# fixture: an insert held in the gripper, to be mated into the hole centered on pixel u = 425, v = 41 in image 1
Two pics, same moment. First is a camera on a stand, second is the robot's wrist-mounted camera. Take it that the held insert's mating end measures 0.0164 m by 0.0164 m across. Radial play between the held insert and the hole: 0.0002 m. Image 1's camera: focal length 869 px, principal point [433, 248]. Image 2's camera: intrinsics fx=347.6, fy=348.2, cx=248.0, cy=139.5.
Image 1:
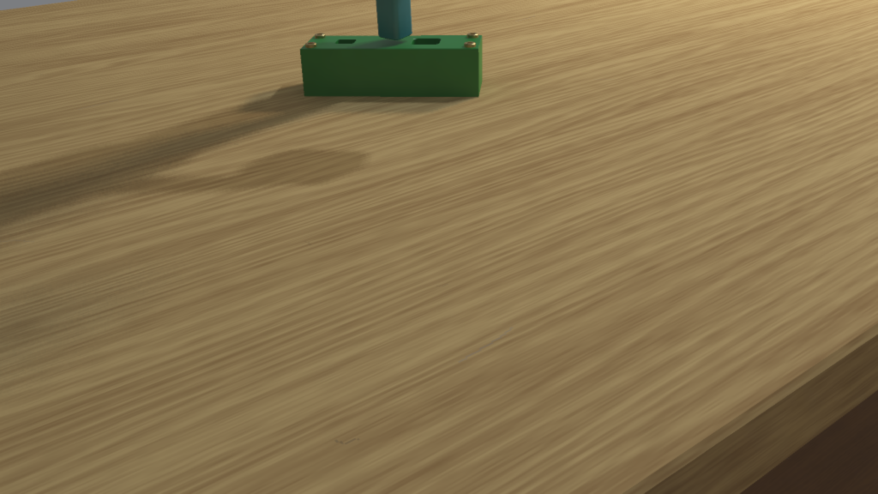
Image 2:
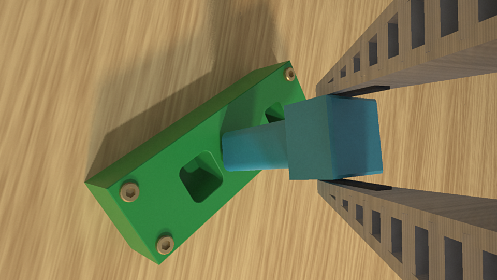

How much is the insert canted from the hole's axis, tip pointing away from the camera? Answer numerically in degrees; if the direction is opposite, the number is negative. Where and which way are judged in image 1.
5
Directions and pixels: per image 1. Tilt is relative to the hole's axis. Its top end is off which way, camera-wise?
Toward the camera.
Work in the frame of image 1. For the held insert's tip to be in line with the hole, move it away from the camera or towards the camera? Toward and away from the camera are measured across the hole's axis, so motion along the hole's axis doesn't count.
towards
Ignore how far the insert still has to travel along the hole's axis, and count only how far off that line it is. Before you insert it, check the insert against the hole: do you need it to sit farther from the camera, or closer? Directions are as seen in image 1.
Closer
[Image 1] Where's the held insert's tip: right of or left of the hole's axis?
left
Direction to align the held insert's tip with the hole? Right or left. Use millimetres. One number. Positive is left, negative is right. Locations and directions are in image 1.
-18.3
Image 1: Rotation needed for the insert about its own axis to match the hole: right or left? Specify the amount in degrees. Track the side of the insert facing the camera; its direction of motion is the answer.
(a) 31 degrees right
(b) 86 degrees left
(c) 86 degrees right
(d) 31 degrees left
a
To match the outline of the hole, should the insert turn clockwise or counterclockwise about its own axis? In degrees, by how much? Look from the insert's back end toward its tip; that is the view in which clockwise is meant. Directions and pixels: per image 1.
31 degrees counterclockwise
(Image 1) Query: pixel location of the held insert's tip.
[395, 35]
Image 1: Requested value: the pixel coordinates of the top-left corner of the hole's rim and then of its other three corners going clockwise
[413, 38], [441, 38], [438, 44], [410, 44]
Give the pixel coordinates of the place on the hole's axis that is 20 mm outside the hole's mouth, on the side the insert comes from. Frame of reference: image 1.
[424, 7]
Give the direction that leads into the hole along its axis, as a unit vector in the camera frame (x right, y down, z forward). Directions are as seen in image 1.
[0.03, 0.90, 0.44]
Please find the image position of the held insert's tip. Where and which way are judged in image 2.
[238, 151]
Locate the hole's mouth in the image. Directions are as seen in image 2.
[202, 176]
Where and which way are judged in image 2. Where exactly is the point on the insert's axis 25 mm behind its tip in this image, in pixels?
[276, 146]
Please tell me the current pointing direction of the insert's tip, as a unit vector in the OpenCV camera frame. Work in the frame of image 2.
[-0.59, 0.10, 0.80]
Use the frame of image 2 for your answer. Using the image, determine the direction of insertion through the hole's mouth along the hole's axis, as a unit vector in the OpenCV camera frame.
[-0.63, 0.02, 0.78]
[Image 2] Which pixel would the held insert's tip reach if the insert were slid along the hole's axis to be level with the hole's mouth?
[233, 151]
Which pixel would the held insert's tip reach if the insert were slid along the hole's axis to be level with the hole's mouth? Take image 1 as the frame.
[395, 41]
